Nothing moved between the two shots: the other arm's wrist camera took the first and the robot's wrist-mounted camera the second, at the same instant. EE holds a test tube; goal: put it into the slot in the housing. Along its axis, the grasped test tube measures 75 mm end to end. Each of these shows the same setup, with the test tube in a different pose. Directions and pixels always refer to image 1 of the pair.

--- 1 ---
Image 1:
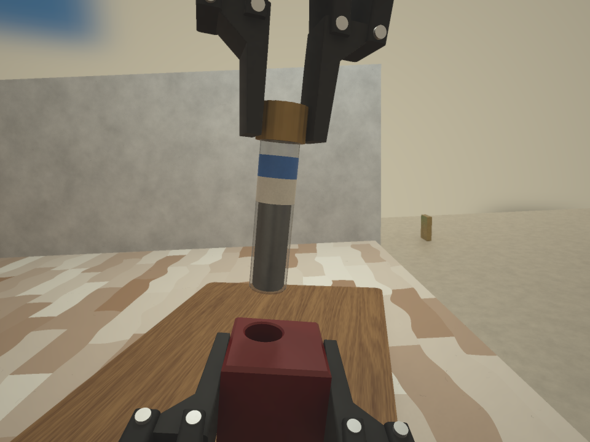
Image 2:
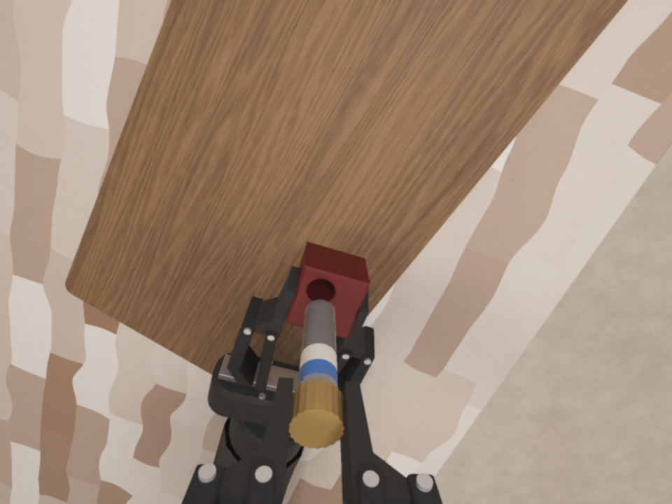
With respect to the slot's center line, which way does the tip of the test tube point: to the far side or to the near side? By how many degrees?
0°
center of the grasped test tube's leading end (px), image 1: x=267, y=288
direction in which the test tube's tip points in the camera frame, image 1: [-0.10, 0.98, 0.17]

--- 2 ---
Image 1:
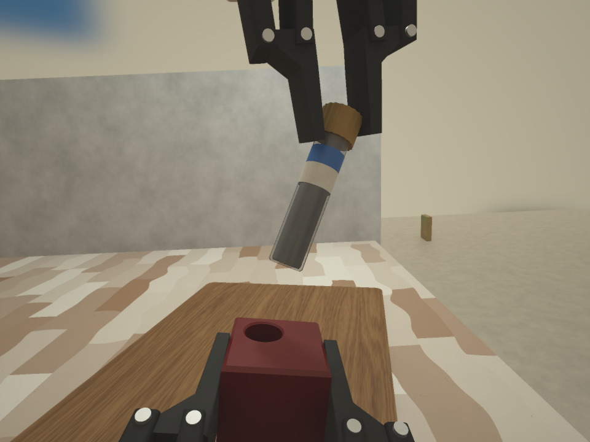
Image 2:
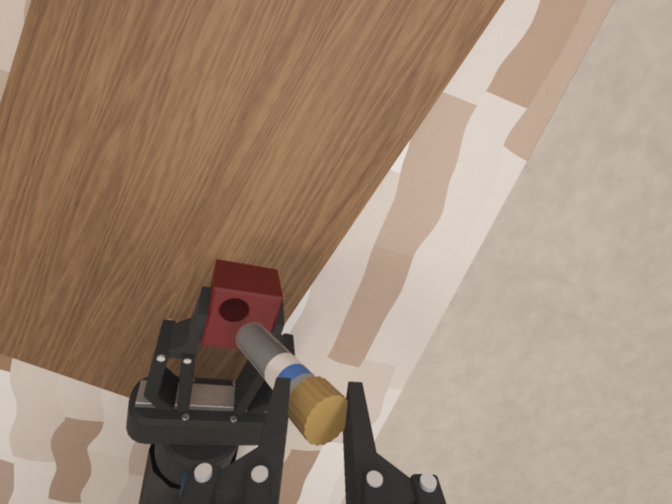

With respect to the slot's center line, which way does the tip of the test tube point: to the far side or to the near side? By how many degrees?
near side, 16°
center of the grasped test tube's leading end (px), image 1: x=284, y=265
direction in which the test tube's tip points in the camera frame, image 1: [-0.36, 0.93, -0.12]

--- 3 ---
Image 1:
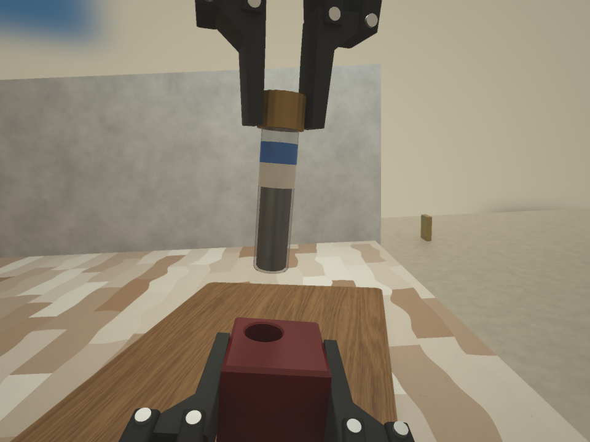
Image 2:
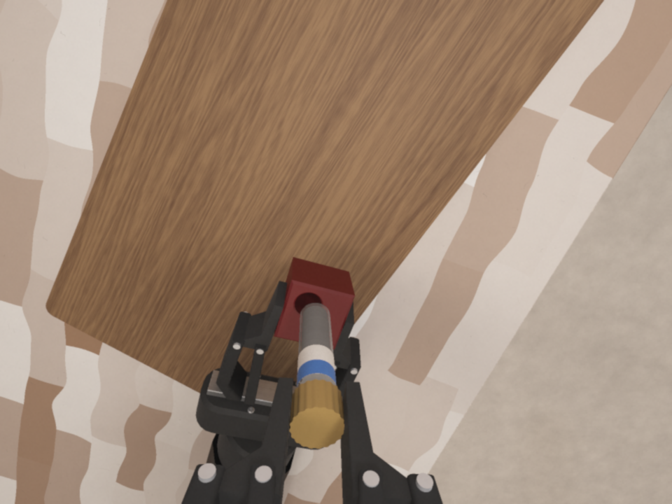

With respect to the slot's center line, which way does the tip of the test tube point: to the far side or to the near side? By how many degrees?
0°
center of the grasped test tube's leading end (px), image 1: x=270, y=268
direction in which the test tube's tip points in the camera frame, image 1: [-0.08, 0.98, 0.17]

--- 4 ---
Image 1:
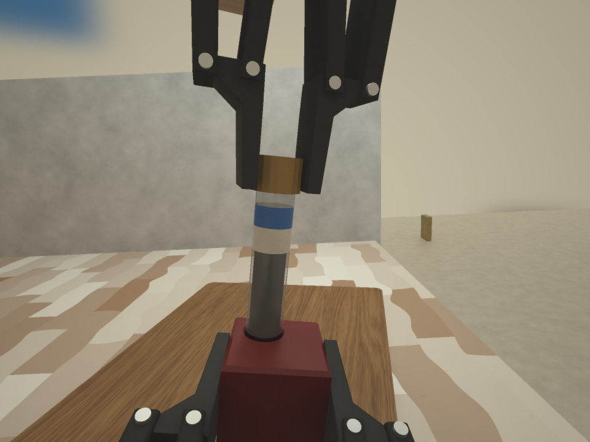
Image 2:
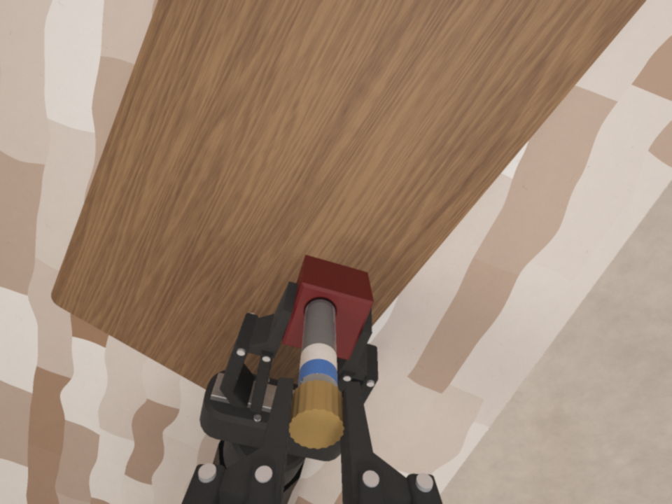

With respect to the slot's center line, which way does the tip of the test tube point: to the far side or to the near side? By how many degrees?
0°
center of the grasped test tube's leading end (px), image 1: x=263, y=330
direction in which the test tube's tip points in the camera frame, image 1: [-0.09, 0.98, 0.17]

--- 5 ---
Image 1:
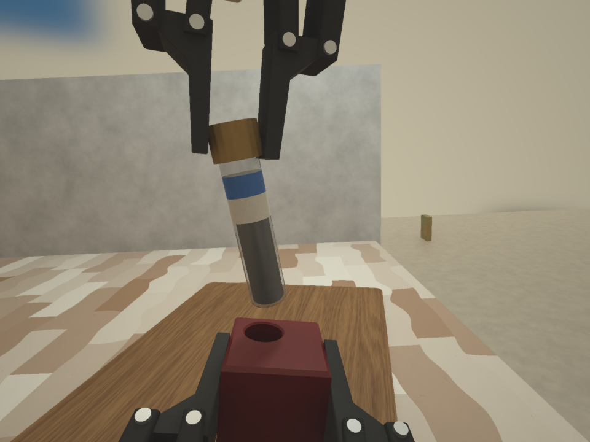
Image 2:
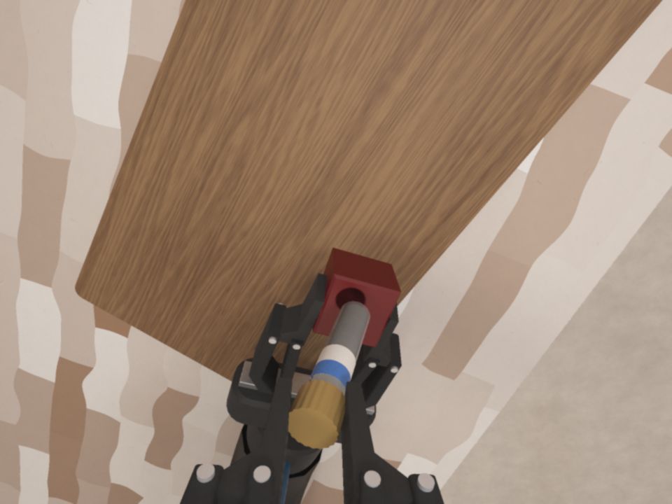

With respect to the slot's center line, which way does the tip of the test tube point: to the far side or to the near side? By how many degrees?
far side, 4°
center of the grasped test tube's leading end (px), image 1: x=269, y=299
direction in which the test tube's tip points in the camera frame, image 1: [0.18, 0.95, 0.25]

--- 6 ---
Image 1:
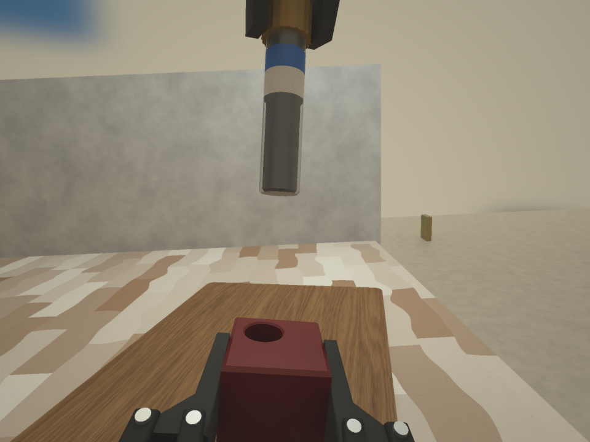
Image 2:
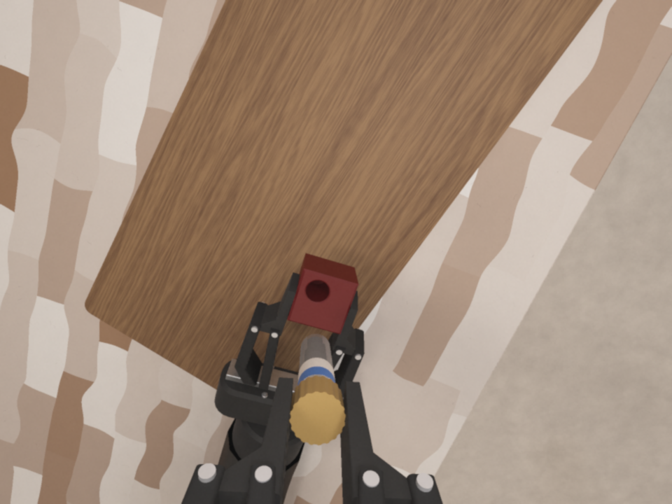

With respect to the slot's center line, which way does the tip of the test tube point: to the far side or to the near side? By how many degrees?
near side, 13°
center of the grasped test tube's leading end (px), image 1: x=279, y=193
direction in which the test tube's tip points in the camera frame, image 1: [-0.04, 1.00, -0.05]
